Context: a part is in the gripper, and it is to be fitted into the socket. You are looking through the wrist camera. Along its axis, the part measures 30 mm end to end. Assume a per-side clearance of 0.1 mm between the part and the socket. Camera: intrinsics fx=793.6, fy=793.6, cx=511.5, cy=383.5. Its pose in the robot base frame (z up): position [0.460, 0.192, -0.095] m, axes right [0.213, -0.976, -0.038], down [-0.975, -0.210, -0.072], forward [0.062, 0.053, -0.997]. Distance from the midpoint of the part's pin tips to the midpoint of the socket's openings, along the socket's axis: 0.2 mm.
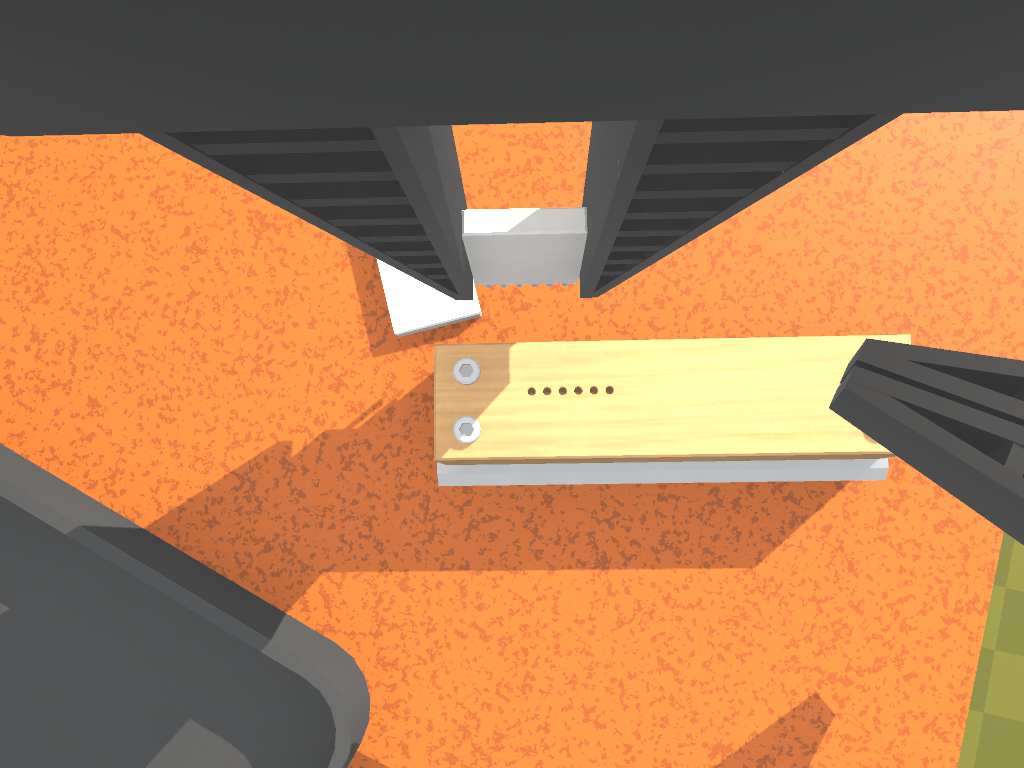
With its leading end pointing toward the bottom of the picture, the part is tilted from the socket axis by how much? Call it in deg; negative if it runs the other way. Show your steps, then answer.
Leading end at [526, 284]
20 mm back along its center line: [525, 245]
If it were straight, that would be at [523, 246]
The difference has a component of 0.6 px toward the top of the picture
At about 6.8 px/mm, that's 0.6 / 6.8 = 0.1 mm
Its back end leans asin(0.1 / 20) = 0° that way
Final answer: 0
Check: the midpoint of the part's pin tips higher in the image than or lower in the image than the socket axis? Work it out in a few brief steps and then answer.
Leading end at [526, 284], socket at [570, 390]
Gap along the axis ≈ 0.2 mm
Pushed straight in, it lands at [526, 284]
Its miss has a component of 106.3 px toward the top of the picture
Scale that way ≈ 5.94 px/mm
Offset = 106.3 / 5.94 = 17.9 mm
Final answer: higher
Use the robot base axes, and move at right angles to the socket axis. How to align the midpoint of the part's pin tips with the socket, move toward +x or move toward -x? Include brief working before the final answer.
Move to the right ≈ 7.0 mm, along [0.22, -0.98, 0.00]
Move toward the bottom of the picture ≈ 17.9 mm, along [-0.97, -0.22, 0.08]
x: 7.0 × 0.22 + 17.9 × -0.97 = -15.8 mm
Final answer: -x
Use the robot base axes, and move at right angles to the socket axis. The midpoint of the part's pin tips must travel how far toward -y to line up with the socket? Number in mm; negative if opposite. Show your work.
Move to the right ≈ 7.0 mm, along [0.22, -0.98, 0.00]
Move toward the bottom of the picture ≈ 17.9 mm, along [-0.97, -0.22, 0.08]
y: 7.0 × -0.98 + 17.9 × -0.22 = -10.8 mm
Final answer: 10.8
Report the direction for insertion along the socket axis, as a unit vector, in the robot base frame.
[-0.08, -0.02, -1.00]
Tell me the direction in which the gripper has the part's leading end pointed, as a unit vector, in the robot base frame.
[-0.08, -0.01, -1.00]
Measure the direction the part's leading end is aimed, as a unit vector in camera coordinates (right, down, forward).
[0.03, 0.15, 0.99]
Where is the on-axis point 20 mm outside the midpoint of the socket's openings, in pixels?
[575, 370]
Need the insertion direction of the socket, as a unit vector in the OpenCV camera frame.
[0.04, 0.15, 0.99]
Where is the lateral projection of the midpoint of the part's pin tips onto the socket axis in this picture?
[570, 390]
